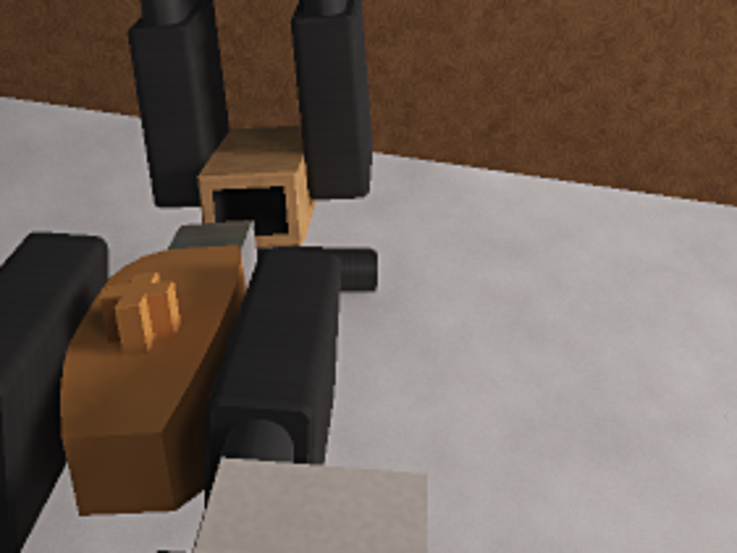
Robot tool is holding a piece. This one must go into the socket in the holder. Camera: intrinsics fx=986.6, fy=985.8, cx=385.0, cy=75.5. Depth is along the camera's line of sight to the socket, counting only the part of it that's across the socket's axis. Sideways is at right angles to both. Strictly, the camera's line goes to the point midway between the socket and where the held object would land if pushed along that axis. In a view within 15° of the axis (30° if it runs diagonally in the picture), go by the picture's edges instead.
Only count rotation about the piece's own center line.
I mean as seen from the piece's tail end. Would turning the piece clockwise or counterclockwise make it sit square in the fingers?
Clockwise

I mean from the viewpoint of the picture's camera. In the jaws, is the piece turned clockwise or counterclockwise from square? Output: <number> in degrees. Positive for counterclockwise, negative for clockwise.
8.8

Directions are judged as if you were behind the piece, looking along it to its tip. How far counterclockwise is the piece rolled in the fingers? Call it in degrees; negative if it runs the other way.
8.8
